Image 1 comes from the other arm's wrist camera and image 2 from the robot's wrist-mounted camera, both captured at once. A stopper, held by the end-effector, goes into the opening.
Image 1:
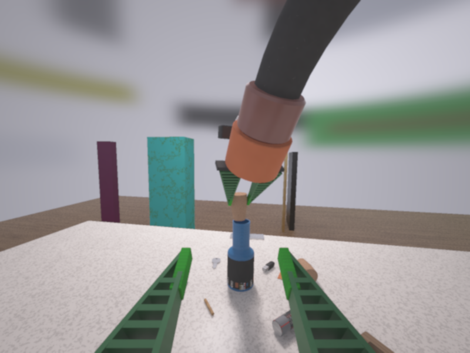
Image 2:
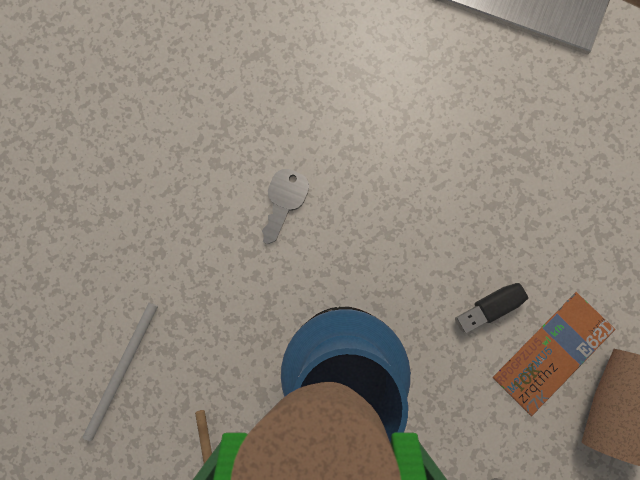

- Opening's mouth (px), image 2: (349,408)
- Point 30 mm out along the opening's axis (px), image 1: (241,204)
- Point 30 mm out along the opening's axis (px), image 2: (352,439)
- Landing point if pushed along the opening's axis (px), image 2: (329,419)
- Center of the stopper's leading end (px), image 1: (239,219)
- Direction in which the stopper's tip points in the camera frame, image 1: [0.02, 0.99, 0.11]
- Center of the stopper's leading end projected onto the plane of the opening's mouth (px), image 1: (239,221)

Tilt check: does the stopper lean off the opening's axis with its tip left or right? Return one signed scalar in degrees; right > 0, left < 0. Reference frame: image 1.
2
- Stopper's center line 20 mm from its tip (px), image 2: (324,446)
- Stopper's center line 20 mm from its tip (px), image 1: (239,207)
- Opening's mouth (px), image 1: (241,221)
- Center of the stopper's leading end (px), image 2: (329,423)

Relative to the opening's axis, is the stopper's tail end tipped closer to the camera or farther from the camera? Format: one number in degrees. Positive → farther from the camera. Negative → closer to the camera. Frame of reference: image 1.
-1

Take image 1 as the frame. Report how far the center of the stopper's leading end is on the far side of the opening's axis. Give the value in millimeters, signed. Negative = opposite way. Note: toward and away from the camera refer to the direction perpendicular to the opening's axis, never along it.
-4.4

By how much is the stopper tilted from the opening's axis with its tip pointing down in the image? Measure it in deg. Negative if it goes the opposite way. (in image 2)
0
